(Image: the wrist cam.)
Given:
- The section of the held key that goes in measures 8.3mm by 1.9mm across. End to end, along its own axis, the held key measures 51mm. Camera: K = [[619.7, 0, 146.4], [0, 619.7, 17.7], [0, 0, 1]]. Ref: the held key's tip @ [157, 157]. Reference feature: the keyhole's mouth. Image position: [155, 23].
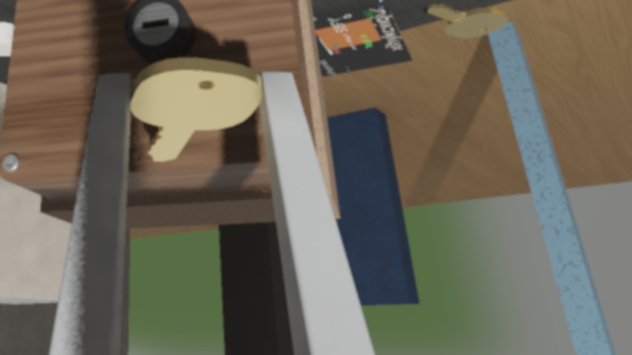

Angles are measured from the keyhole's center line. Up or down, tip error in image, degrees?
Down 7°

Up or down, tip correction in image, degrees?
Up 7°

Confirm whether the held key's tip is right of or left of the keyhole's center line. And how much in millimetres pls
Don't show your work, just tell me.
right, 1.2 mm
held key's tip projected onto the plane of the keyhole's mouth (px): [160, 160]
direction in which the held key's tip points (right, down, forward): [-0.21, 0.55, 0.81]
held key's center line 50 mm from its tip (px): [213, 67]
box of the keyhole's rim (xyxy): [142, 18, 169, 29]

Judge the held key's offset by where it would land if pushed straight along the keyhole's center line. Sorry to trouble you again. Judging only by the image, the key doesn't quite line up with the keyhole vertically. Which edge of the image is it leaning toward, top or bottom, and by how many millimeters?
Bottom, 42.0 mm

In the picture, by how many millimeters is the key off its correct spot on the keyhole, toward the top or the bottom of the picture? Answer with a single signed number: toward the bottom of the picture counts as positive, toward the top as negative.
+42.0 mm

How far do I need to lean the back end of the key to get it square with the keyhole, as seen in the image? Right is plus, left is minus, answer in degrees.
-31°

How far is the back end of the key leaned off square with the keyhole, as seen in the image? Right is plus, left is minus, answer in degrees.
31°
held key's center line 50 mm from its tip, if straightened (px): [81, 97]

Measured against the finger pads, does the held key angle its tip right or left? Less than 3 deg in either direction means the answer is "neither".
left
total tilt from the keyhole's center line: 32 deg
